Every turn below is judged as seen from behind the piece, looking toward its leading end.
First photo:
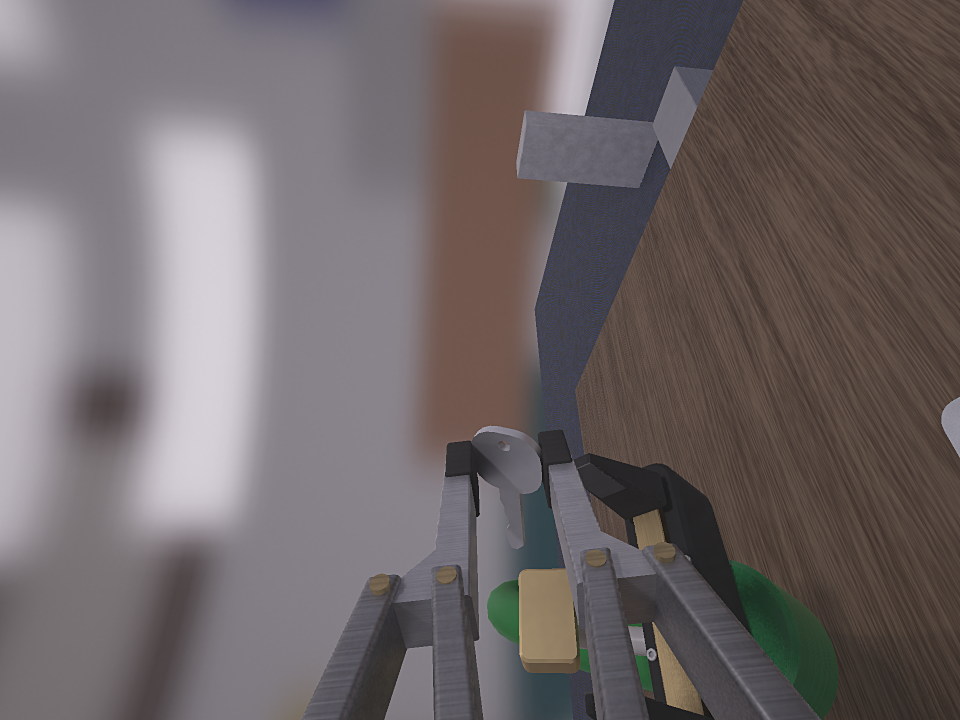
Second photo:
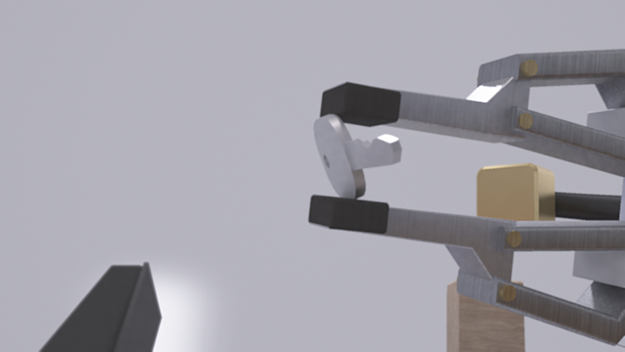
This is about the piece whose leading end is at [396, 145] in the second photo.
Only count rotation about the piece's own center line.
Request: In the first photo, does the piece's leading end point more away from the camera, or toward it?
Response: Away
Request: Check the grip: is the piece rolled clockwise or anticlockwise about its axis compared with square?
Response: Clockwise
